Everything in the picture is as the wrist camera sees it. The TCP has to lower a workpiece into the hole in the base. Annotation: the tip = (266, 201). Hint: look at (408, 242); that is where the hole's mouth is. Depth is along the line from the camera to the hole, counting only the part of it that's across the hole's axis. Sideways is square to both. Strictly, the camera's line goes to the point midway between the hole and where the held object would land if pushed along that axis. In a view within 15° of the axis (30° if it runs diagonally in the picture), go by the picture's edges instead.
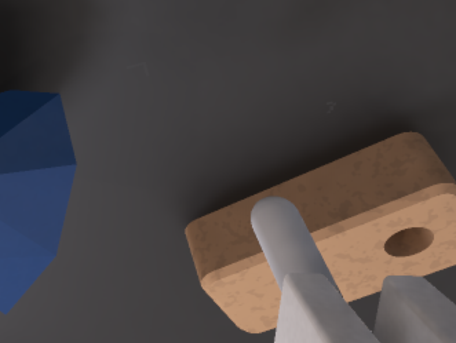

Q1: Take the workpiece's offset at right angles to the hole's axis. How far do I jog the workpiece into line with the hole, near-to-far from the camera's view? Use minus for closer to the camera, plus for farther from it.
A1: +29.8 mm

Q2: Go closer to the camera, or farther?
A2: Farther.

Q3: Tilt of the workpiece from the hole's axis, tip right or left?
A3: Left

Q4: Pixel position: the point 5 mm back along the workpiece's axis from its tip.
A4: (282, 234)

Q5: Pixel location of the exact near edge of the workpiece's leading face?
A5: (263, 196)

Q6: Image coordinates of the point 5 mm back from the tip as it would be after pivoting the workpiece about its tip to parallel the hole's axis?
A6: (280, 234)

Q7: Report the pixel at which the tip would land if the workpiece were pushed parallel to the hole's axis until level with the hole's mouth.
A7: (249, 162)
